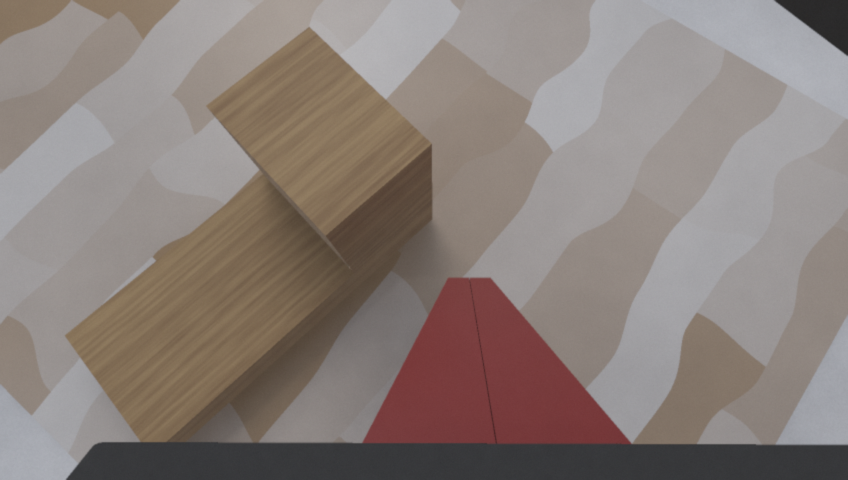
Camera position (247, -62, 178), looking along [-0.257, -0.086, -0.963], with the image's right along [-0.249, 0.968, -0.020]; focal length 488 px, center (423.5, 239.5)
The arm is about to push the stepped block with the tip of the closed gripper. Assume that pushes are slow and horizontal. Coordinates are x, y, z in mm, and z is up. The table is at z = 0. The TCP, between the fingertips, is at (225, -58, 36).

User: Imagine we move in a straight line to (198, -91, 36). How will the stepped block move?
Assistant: It slides, and turns counterclockwise by about 15° (seen from above).

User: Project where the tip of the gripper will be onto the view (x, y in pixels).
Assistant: (382, 192)

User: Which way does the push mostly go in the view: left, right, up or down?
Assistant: up

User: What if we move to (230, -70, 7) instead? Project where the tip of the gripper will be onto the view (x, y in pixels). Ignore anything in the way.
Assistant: (424, 321)

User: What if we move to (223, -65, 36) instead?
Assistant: (445, 292)

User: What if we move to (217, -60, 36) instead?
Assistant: (467, 274)

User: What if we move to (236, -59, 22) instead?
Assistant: (453, 342)

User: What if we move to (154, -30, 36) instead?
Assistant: (600, 112)

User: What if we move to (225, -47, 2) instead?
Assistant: (490, 323)

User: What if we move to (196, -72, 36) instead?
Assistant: (442, 200)
